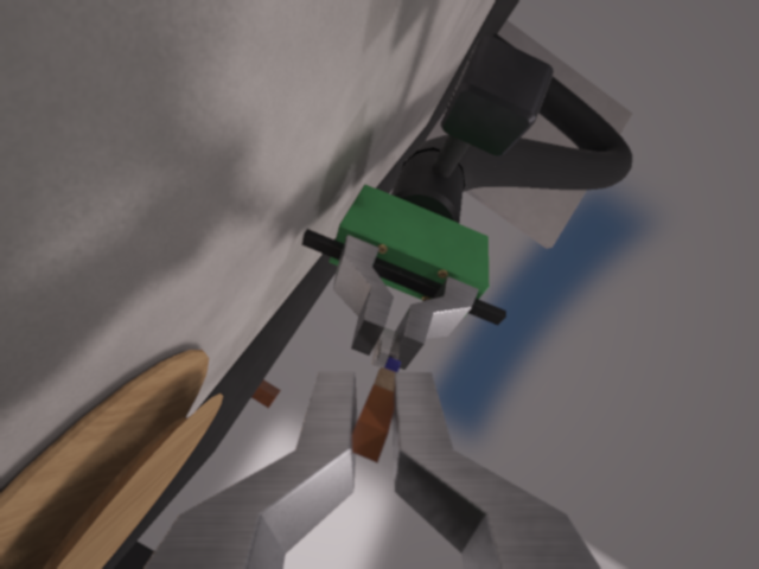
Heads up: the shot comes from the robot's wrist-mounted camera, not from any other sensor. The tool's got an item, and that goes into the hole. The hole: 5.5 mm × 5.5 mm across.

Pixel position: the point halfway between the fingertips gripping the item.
[374, 398]
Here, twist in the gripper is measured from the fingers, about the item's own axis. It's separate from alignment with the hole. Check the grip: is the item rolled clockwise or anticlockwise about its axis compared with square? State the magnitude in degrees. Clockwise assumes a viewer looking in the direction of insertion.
clockwise, 18.4°
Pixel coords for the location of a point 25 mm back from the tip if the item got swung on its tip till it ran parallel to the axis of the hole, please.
[392, 403]
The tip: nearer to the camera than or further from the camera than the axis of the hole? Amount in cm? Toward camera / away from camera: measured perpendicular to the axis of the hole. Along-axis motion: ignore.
0.0 cm
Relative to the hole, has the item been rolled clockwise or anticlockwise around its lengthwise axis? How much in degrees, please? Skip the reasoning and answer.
anticlockwise, 4.2°
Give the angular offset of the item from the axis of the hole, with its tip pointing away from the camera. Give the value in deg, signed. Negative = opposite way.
7.9
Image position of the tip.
[392, 365]
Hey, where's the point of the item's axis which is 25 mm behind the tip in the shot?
[383, 392]
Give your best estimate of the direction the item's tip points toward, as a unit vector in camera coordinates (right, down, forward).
[0.15, -0.08, 0.99]
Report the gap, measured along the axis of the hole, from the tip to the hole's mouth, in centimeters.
0.4 cm
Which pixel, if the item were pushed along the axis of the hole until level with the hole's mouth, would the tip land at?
[392, 359]
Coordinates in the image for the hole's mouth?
[385, 360]
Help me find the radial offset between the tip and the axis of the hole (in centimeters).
0.3 cm
